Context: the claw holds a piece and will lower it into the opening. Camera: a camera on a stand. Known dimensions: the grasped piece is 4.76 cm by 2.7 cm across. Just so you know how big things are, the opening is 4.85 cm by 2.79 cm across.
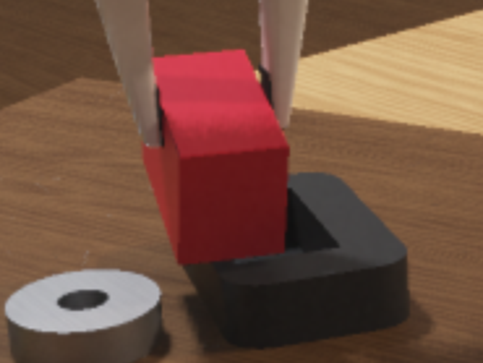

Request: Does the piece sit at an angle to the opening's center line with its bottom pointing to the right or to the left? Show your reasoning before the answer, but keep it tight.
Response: Bottom at [210, 206]
30 mm back along its center line: [213, 107]
If it were straight, that would be at [202, 95]
The difference has a component of 10.5 px to the right
At about 3.97 px/mm, that's 10.5 / 3.97 = 2.6 mm
Its top leans asin(2.6 / 30) = 5° that way, so its bottom points to the left
Final answer: left

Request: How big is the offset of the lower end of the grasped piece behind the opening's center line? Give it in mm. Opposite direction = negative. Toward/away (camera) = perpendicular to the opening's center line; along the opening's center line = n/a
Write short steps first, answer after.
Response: Bottom at [210, 206], opening at [264, 223]
Gap along the axis ≈ 9.2 mm
Pushed straight in, it lands at [213, 239]
Its miss has a component of 12.0 px toward the viewer
Scale that way ≈ 1.37 px/mm
Offset = 12.0 / 1.37 = 8.8 mm
Final answer: -8.8

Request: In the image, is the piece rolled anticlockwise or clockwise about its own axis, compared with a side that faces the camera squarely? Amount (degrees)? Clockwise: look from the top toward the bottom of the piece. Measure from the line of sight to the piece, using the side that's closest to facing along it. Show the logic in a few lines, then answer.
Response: Across its bottom, its midline runs from [161, 212] to [259, 201]
Square to the camera, that would run from [160, 205] to [261, 207]
So it's rolled about 13° anticlockwise
Final answer: 13° anticlockwise

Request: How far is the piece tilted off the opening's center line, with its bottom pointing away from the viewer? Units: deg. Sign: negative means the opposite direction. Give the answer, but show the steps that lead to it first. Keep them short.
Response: If it were straight, the piece would be seen about 70° from end-on
It's seen about 55° from end-on
Its top leans 70 - 55 = 15° toward the viewer, so its bottom points away from the viewer
Final answer: +15

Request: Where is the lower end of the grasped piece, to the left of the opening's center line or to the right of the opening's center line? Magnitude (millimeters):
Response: 13.8 mm left
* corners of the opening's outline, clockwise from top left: [194, 202], [291, 187], [341, 247], [235, 263]
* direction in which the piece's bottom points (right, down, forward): [-0.04, 0.85, 0.53]
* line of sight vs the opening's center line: 69°
